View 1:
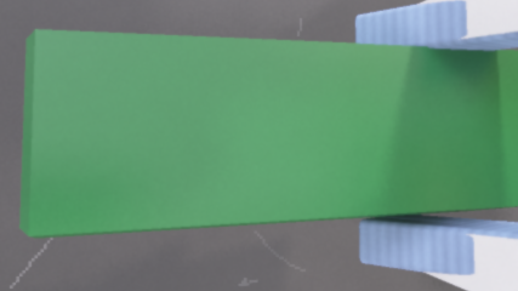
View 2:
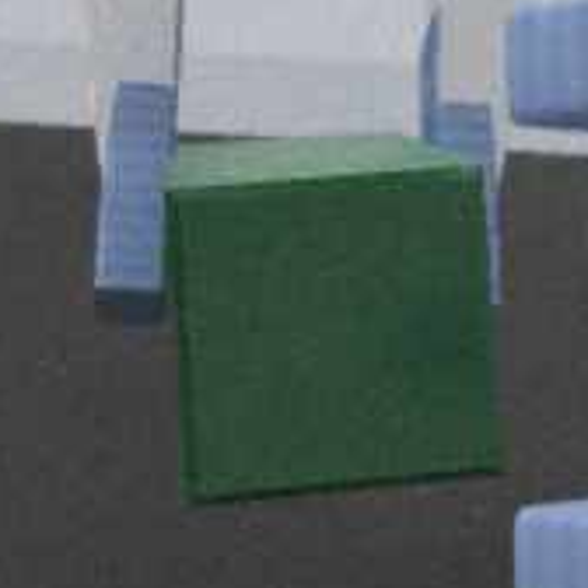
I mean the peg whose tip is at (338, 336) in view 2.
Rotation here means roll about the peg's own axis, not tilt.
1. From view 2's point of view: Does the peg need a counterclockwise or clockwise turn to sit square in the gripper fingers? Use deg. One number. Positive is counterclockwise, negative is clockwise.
-8
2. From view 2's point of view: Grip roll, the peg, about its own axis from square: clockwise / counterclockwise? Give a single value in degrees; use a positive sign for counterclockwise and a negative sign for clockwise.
8
